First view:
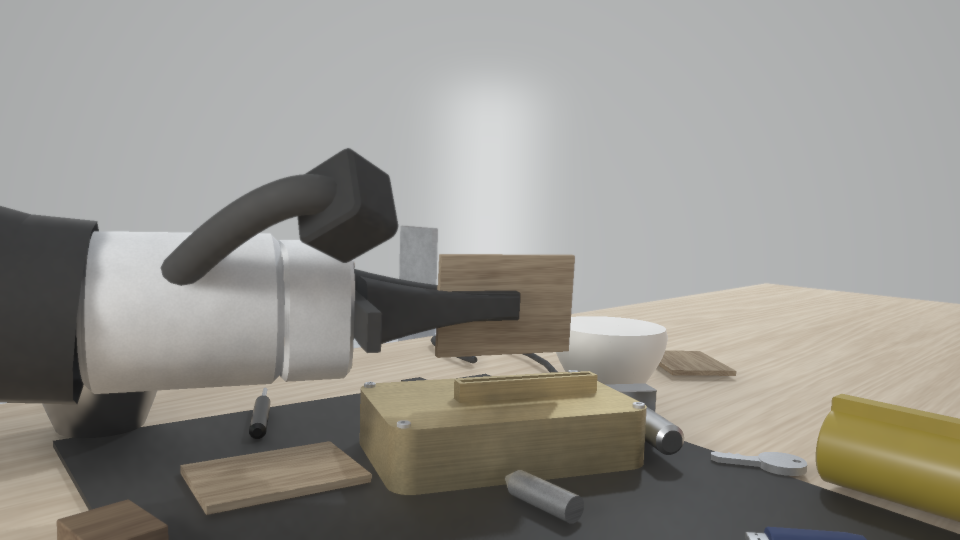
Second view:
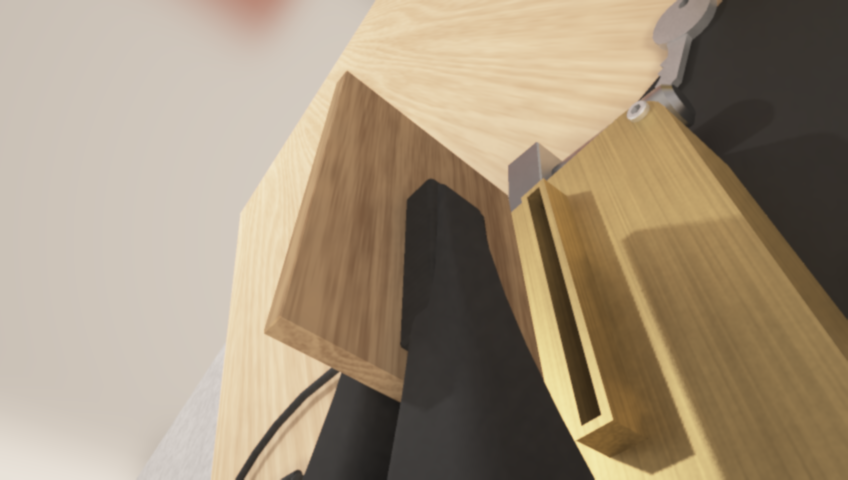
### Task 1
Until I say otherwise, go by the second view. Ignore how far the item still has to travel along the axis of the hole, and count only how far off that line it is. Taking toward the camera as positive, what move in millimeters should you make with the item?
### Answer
-10.3 mm

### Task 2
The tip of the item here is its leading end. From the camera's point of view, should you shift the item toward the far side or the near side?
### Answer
The far side

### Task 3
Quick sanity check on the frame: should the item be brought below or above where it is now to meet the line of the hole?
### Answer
Above

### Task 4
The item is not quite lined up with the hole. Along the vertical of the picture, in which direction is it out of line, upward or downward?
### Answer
Downward

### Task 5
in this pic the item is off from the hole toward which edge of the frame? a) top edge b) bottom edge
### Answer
b

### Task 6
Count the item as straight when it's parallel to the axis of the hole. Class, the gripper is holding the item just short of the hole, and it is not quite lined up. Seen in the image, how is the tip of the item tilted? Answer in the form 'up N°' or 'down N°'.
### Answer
down 2°

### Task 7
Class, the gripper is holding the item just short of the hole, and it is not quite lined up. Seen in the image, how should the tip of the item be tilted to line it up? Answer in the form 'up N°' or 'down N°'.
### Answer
up 2°

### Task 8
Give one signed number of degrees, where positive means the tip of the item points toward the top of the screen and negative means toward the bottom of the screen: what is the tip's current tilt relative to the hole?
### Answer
-2
